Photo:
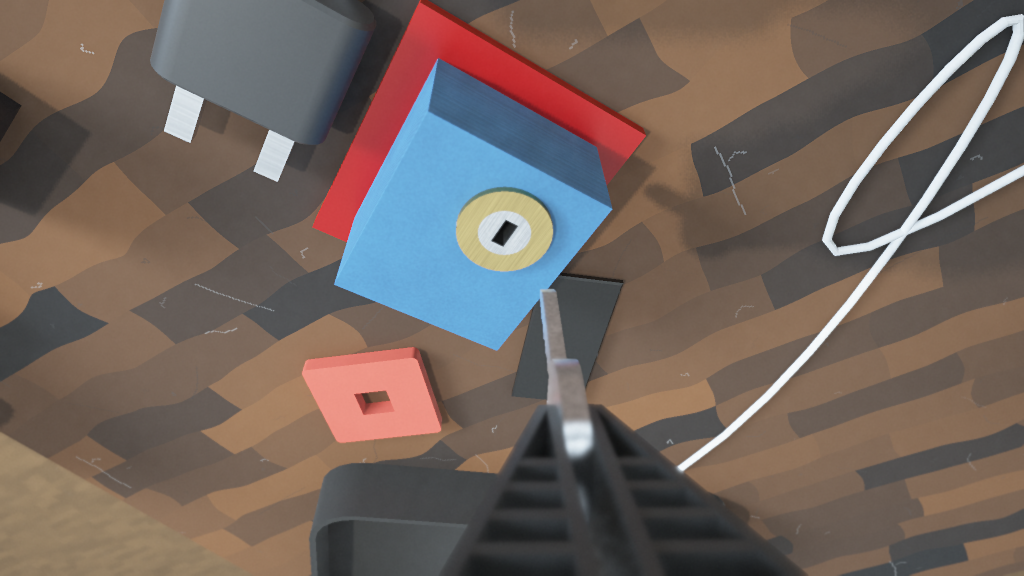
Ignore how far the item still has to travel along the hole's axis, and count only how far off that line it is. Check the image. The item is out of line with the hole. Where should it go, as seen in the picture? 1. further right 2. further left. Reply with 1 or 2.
2
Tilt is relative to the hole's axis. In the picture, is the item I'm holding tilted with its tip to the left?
Yes
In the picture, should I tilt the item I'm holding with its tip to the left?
No
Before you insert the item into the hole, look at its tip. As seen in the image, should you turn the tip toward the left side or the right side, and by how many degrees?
The right side, 2 degrees
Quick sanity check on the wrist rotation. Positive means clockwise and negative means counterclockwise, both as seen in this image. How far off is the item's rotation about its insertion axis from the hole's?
-30°
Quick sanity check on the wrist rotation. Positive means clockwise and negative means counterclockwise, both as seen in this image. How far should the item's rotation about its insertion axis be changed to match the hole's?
30°
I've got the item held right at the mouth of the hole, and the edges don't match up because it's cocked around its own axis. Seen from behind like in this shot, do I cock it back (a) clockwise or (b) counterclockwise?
a
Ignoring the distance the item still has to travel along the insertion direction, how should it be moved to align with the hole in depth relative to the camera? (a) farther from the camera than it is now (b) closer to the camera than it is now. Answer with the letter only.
a
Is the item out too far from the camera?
No
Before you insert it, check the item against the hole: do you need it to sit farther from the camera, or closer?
Farther
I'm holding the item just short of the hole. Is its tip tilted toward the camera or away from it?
Toward the camera.
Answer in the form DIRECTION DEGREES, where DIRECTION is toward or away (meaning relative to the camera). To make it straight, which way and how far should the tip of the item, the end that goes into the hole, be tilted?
away 3
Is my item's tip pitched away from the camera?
No.
